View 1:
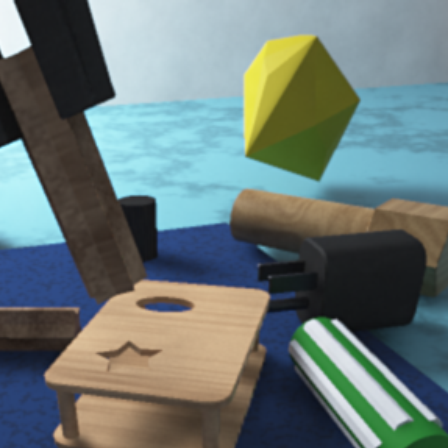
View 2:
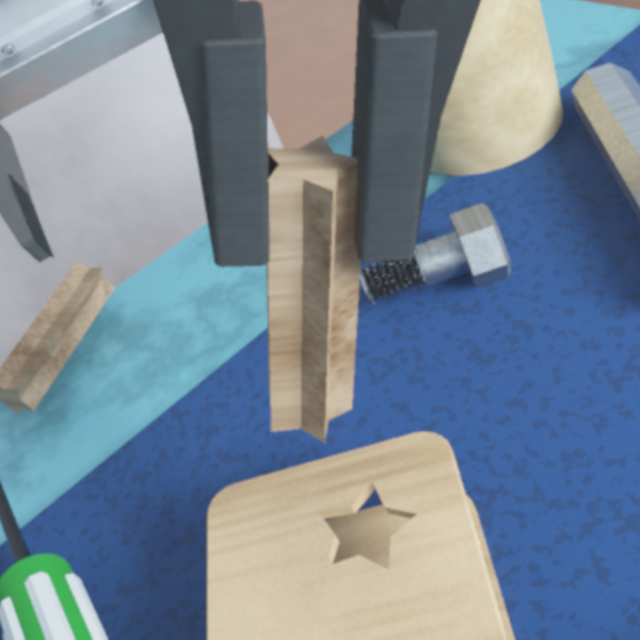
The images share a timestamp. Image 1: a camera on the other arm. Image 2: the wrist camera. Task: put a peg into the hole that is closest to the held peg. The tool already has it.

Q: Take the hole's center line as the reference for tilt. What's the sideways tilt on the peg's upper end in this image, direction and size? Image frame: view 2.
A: Right, 19°
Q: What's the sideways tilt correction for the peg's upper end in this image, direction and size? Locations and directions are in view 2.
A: Left, 19°
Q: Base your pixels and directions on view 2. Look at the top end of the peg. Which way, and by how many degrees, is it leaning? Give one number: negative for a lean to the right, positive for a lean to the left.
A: -19°
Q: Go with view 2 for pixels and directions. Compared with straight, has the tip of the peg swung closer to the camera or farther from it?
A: farther
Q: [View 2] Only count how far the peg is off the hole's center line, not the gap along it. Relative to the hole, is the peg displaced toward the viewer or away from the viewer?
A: Away from the viewer
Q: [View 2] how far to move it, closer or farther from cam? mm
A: closer, 10.8 mm
